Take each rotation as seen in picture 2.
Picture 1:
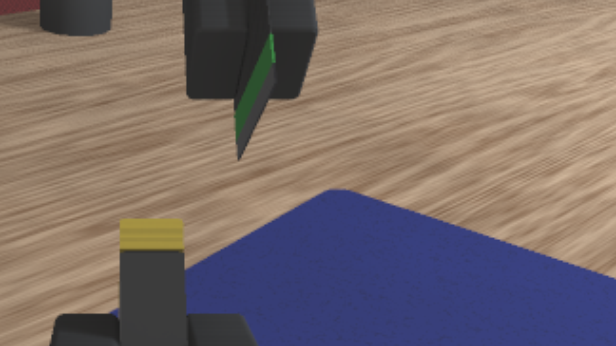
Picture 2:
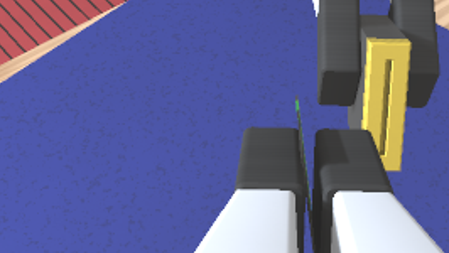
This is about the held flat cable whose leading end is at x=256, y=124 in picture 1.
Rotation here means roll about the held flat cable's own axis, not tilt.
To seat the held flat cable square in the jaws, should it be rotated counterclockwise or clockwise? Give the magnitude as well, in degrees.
Clockwise, 9°
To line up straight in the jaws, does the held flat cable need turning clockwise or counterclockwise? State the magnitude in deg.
Clockwise, 9°
